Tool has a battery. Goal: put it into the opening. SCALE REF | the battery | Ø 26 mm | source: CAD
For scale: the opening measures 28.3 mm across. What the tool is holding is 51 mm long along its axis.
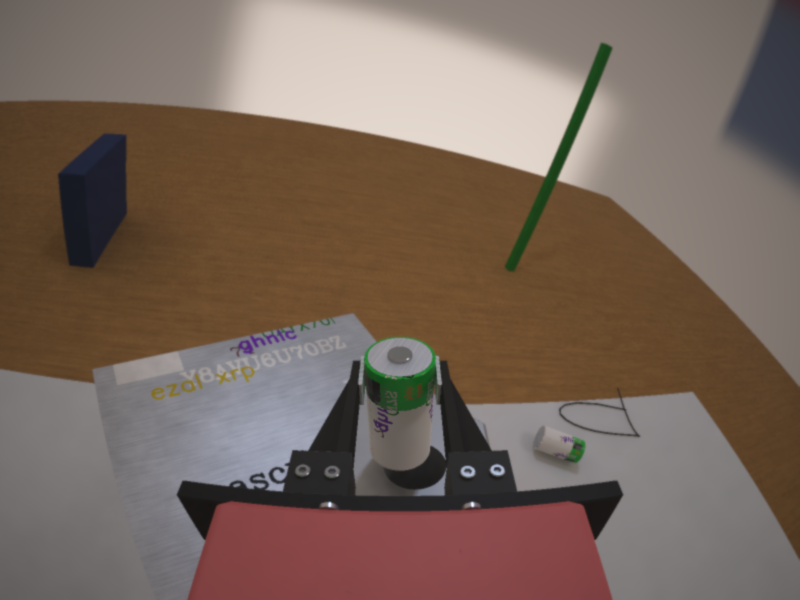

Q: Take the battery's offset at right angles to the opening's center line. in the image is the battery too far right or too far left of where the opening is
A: too far left
